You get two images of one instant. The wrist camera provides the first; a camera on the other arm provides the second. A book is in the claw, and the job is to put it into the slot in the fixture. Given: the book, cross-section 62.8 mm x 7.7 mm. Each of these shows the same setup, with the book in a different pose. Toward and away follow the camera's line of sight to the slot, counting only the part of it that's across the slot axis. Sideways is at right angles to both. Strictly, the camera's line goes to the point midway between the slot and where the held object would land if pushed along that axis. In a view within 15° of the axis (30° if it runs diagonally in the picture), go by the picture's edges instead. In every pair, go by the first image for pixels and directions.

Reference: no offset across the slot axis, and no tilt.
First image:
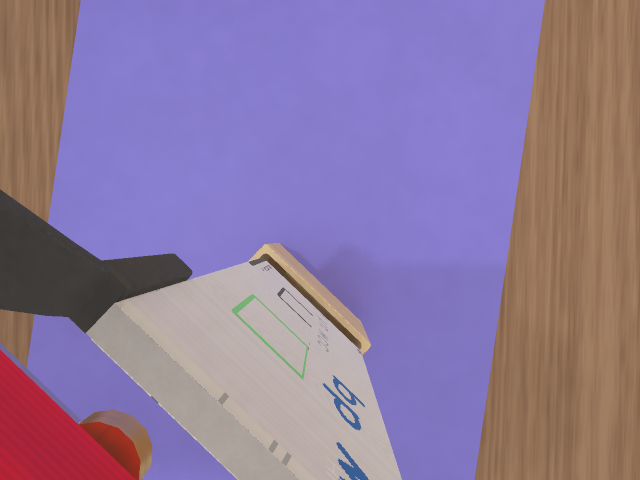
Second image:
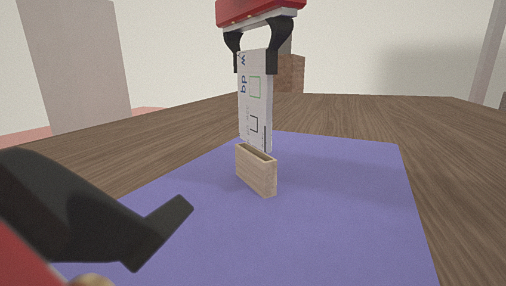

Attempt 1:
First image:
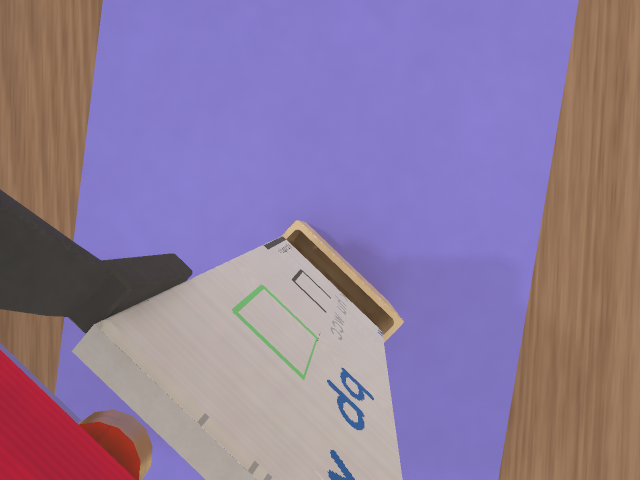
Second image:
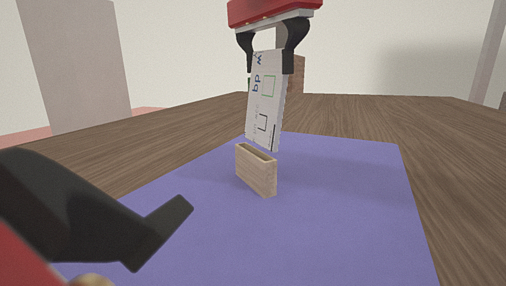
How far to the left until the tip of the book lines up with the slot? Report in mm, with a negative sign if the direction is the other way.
-5.8
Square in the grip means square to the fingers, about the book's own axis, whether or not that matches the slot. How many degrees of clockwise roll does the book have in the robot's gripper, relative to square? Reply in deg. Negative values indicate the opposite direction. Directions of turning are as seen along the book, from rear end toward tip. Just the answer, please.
0
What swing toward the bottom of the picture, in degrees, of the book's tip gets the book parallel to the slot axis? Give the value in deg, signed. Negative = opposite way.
6
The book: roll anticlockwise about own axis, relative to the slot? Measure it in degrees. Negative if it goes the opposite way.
0
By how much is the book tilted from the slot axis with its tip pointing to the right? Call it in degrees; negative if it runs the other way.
6
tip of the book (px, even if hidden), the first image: (326, 289)
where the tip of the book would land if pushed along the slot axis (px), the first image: (327, 285)

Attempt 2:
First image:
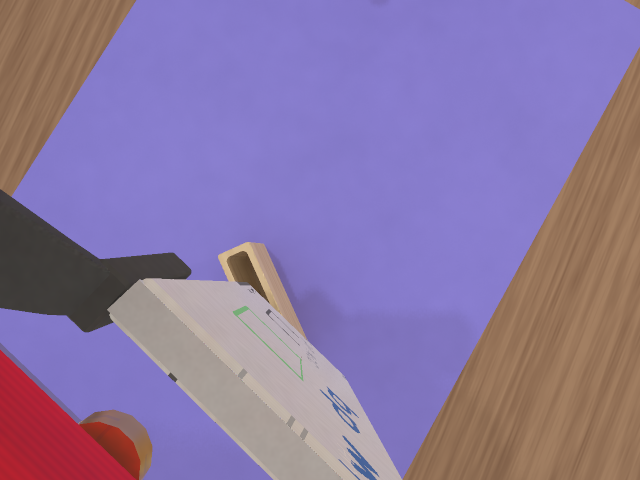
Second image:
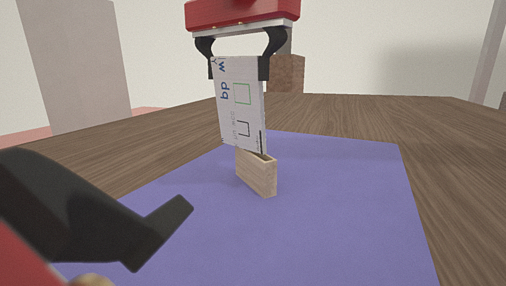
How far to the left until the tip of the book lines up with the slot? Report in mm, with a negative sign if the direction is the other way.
13.9
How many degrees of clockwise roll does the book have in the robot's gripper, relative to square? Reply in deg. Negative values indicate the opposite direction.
0
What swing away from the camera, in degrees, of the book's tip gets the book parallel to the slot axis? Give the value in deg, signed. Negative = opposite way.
-7
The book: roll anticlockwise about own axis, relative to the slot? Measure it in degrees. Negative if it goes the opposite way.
22
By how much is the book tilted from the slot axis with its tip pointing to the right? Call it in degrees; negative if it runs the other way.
-1
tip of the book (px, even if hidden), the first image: (289, 335)
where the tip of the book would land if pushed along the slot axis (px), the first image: (290, 334)

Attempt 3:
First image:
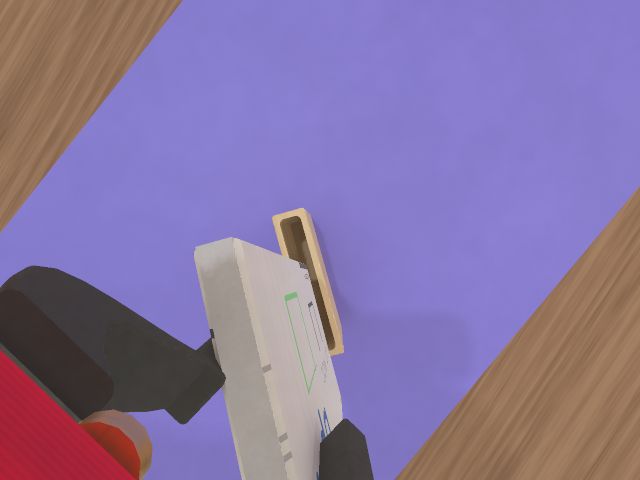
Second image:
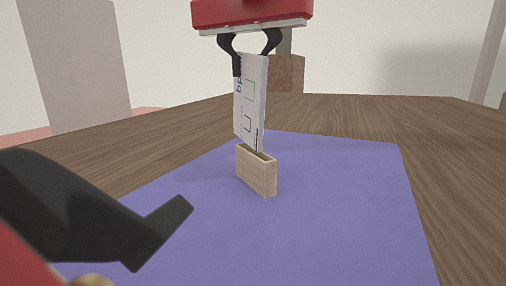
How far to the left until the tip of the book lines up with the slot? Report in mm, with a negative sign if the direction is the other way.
4.0
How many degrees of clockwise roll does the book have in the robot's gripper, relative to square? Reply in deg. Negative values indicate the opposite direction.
31
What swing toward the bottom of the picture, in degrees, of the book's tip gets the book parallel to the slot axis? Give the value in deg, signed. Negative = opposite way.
-8
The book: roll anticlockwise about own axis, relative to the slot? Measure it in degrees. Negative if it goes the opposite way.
0
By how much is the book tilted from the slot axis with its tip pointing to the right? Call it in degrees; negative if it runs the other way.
1
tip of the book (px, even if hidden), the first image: (315, 333)
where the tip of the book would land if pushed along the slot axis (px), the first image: (316, 329)

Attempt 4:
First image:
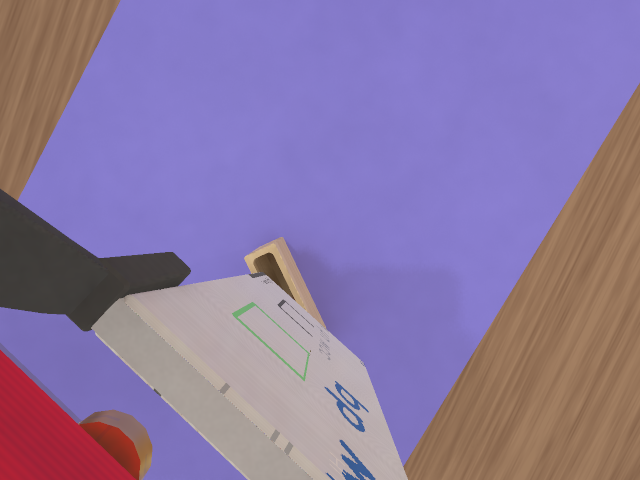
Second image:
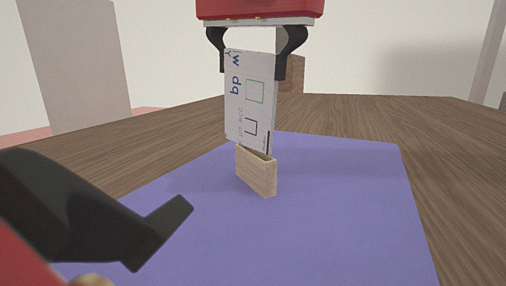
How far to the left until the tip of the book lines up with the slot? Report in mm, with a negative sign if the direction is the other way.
7.7
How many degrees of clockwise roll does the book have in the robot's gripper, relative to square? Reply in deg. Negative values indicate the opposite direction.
-2
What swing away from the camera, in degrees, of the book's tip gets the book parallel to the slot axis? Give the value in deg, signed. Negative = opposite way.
-9
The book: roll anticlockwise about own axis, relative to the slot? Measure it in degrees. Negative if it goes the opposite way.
24
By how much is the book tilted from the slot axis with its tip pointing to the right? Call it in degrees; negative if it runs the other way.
3
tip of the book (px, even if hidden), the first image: (307, 323)
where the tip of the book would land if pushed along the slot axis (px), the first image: (307, 318)

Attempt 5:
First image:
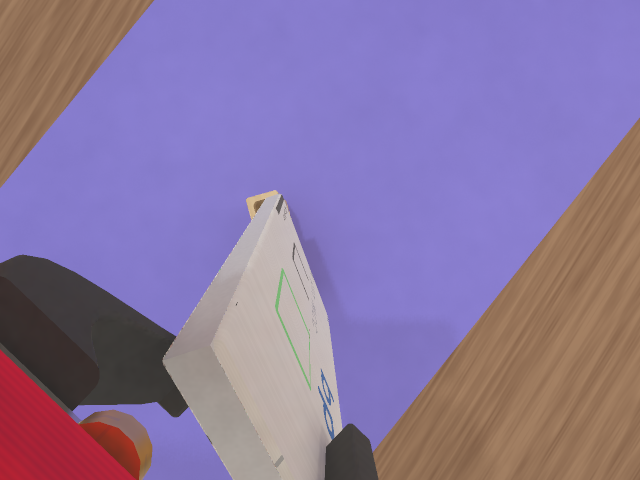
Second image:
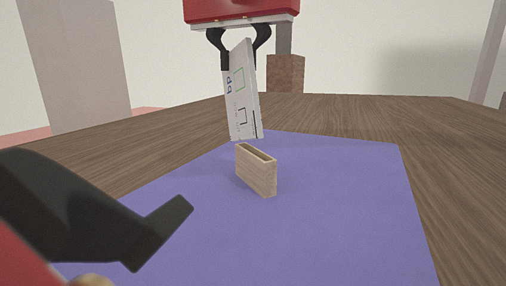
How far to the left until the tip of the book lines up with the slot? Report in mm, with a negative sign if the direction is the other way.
9.8
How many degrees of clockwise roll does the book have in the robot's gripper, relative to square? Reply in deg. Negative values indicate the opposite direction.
29
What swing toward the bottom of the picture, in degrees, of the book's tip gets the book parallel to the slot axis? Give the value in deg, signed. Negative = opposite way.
18
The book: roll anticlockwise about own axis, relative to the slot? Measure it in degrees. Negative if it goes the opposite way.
3
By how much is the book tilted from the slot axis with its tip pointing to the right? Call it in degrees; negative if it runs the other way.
-3
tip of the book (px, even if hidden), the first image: (298, 262)
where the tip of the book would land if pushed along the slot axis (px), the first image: (300, 260)
